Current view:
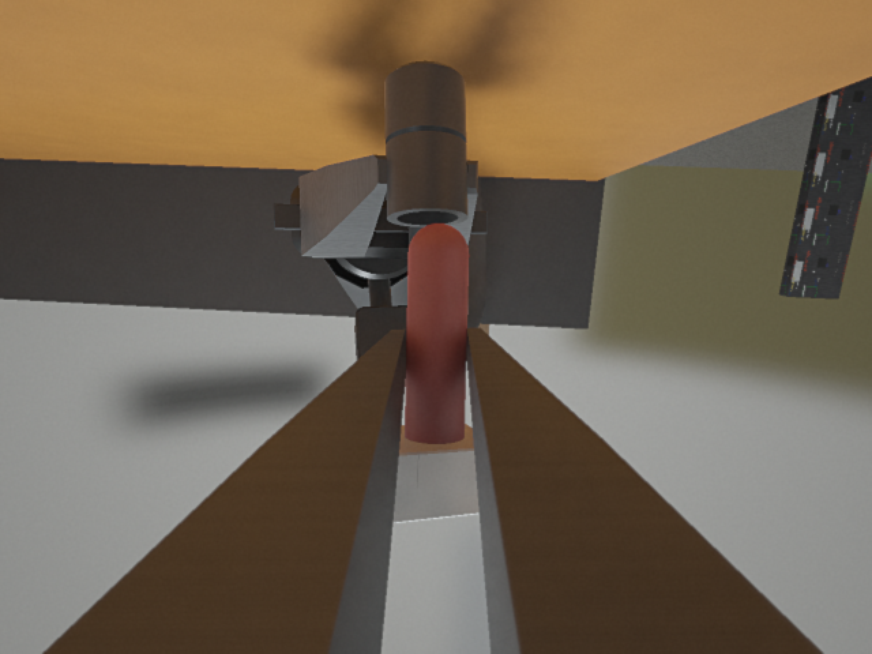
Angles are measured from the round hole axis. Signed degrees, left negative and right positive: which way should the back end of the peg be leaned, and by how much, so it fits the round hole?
+2°
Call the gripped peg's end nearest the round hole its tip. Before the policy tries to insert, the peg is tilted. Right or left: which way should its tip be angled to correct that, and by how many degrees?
Left, 2 degrees
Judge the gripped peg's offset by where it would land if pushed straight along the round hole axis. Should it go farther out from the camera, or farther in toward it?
Farther out from the camera, 8 mm.
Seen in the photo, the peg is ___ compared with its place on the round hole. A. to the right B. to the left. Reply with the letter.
A
